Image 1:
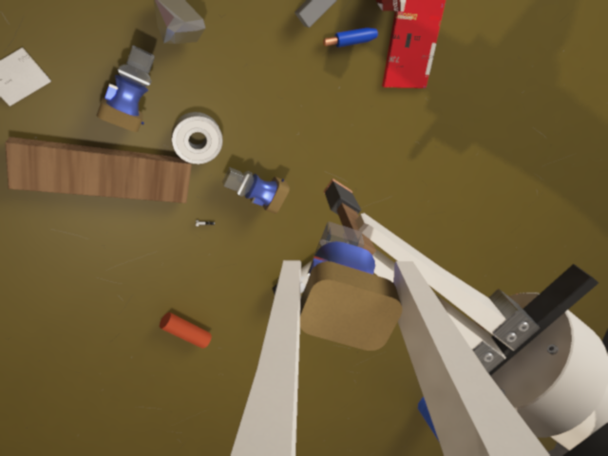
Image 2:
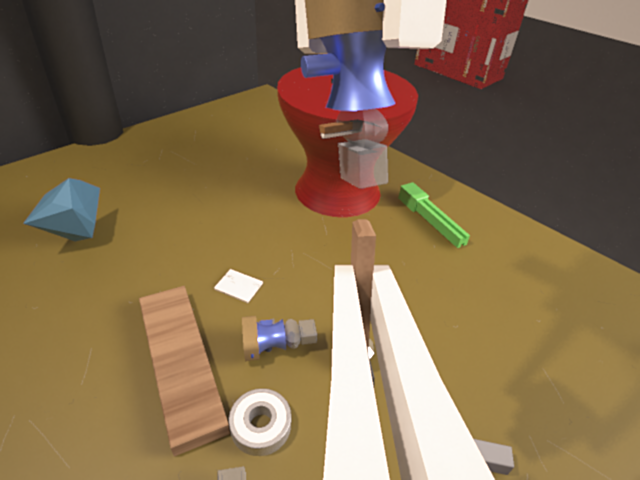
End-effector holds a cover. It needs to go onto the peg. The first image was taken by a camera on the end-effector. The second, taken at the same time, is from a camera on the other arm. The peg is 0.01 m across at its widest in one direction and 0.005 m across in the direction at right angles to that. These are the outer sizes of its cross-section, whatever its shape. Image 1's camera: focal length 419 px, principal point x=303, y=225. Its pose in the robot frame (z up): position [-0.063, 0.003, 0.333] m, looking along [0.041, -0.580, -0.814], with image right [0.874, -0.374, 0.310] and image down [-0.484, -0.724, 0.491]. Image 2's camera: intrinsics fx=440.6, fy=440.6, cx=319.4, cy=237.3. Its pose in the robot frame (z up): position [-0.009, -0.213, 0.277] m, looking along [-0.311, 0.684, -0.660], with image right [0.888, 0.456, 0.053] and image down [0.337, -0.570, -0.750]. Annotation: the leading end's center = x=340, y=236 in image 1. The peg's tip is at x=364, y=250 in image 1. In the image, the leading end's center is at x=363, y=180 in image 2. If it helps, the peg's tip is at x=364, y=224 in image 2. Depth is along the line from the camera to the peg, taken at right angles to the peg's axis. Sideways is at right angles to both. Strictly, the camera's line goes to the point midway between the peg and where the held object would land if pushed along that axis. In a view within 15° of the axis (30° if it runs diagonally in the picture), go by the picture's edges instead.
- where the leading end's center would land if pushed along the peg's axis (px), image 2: x=362, y=204
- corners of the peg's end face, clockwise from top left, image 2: x=357, y=219, x=366, y=219, x=370, y=229, x=361, y=230
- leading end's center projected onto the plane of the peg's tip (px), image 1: x=337, y=228
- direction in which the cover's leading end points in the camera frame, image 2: [0.09, 0.92, 0.39]
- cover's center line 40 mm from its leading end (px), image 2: x=355, y=39
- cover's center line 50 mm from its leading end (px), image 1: x=349, y=313
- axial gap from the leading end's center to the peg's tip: 0.78 cm

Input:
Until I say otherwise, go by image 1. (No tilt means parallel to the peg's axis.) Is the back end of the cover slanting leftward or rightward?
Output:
It slants leftward.

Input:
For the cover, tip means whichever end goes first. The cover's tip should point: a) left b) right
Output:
a

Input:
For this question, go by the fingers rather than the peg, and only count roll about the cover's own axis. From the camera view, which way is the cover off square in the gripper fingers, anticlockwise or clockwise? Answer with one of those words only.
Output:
clockwise

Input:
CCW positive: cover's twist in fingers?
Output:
-18°
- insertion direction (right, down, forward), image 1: [-0.07, -0.39, 0.92]
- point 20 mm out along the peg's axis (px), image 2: x=367, y=155

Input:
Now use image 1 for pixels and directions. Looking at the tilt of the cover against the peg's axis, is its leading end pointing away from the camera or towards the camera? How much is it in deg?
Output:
towards, 1°

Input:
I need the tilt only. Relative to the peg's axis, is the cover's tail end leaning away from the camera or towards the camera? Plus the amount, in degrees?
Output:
away, 1°
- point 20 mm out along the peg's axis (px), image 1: x=374, y=273

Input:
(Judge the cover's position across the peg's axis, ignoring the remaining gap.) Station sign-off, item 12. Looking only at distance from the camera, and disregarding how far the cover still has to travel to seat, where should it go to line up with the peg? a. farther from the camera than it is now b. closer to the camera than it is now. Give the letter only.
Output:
a

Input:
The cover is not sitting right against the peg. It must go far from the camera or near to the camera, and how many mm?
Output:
Far from the camera, by 14.6 mm.

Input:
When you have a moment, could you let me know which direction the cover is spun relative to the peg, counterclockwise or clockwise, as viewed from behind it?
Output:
Counterclockwise

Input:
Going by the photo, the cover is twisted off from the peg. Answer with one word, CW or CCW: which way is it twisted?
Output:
CCW
